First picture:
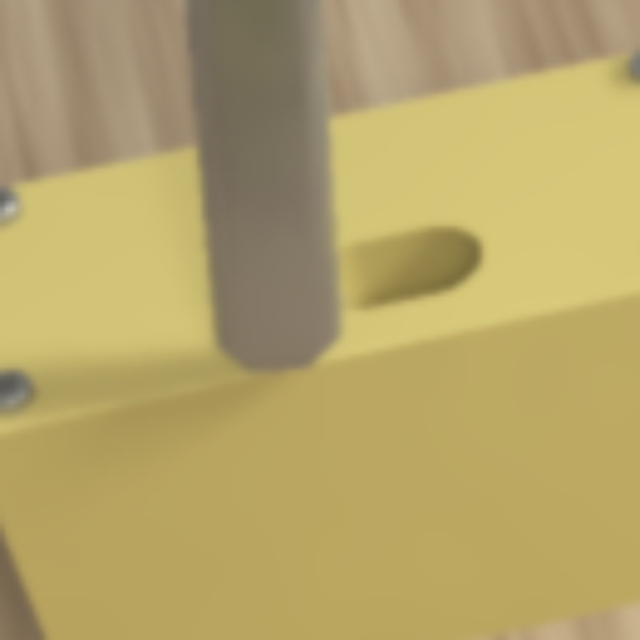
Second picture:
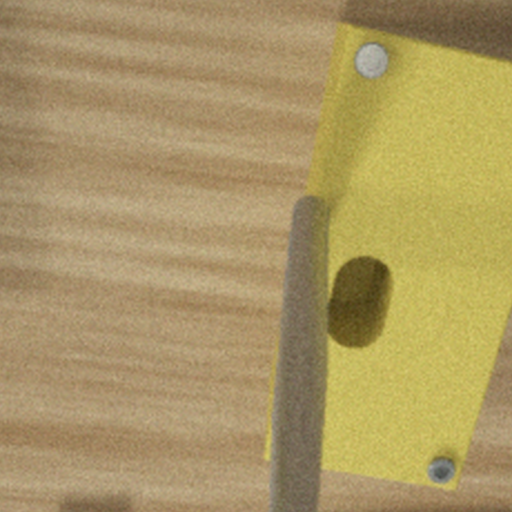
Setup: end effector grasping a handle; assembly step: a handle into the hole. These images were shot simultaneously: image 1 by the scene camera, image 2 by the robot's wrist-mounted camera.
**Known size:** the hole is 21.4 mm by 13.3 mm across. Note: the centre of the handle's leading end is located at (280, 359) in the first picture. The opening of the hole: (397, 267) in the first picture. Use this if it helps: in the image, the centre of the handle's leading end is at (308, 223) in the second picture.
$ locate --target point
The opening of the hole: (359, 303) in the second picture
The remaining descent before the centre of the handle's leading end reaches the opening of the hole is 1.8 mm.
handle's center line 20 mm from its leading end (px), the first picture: (270, 228)
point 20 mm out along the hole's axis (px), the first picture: (361, 142)
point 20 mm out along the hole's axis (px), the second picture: (366, 334)
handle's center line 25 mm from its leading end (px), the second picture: (305, 277)
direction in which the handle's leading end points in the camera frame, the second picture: [0.00, -0.57, 0.82]
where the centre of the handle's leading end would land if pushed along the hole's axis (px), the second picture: (308, 221)
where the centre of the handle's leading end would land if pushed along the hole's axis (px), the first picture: (283, 369)
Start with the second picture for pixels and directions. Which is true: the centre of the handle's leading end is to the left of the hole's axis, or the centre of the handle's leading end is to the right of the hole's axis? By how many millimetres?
8.2 mm left
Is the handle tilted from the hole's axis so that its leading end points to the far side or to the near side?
near side
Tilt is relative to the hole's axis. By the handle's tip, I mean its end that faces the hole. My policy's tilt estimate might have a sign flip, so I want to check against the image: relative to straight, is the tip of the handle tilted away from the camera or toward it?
The tip is tilted toward the camera.
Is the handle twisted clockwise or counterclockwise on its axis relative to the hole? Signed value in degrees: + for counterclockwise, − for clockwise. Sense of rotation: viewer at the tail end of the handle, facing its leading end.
3
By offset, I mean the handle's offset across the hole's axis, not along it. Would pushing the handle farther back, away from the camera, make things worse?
No
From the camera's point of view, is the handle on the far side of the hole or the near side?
The near side
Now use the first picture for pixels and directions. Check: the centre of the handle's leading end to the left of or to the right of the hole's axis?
left
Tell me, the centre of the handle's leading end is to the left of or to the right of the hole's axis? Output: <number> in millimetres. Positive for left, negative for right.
16.8
